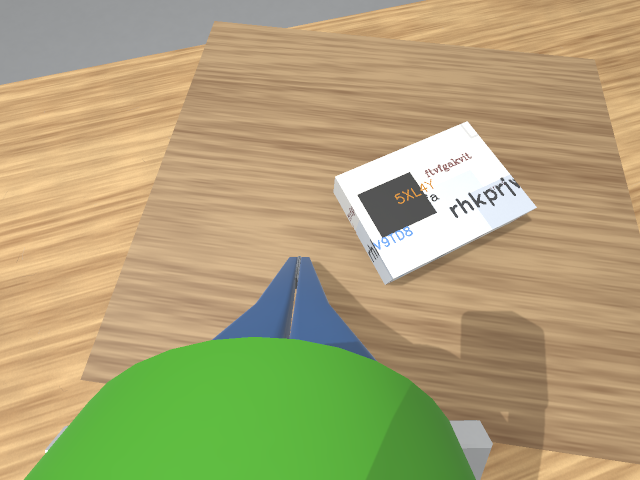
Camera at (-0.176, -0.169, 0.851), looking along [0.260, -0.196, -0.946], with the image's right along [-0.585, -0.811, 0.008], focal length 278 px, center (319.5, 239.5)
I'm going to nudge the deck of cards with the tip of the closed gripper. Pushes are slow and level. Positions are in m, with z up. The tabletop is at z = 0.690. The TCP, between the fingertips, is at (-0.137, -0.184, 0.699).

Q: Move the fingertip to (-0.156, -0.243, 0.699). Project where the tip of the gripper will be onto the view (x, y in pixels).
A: (400, 229)

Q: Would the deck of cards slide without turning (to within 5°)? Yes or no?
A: No
